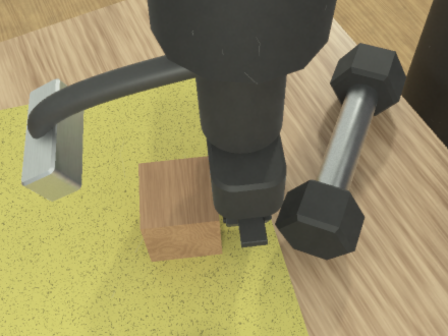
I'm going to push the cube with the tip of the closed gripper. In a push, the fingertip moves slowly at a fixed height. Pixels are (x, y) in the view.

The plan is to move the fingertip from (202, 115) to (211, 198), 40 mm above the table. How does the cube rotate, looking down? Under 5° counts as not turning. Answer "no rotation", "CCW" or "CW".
CW
